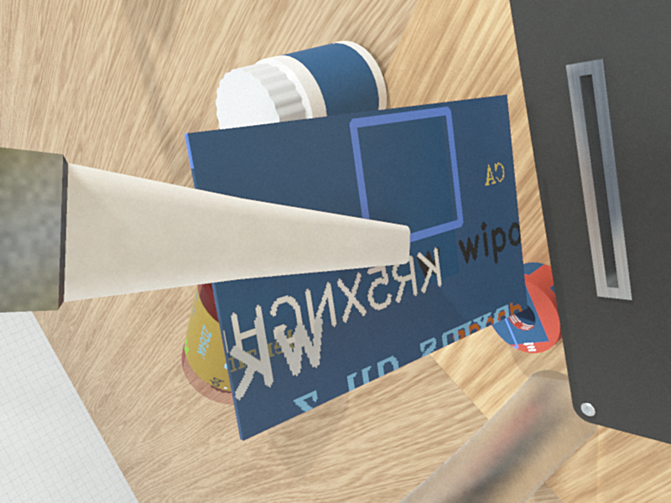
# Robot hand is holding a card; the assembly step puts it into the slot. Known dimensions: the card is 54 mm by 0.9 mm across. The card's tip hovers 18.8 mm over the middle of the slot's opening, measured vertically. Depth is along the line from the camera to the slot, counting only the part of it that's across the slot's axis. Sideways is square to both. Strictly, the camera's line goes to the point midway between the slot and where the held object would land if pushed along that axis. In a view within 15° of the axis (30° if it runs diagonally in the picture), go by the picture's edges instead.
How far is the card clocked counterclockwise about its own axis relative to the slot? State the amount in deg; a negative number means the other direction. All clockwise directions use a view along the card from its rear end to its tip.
1.3
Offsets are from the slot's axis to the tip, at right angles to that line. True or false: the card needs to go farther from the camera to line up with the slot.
False
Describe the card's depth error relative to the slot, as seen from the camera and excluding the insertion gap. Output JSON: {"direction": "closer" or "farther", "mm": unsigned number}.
{"direction": "farther", "mm": 10.1}
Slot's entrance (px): x=599, y=186
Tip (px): x=516, y=204
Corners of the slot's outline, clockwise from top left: x=579, y=76, x=591, y=74, x=618, y=288, x=607, y=287
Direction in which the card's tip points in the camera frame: [0.77, -0.22, 0.60]
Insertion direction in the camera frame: [0.71, -0.36, 0.60]
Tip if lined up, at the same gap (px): x=563, y=210
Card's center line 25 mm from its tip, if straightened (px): x=457, y=239
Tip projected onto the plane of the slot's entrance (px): x=554, y=181
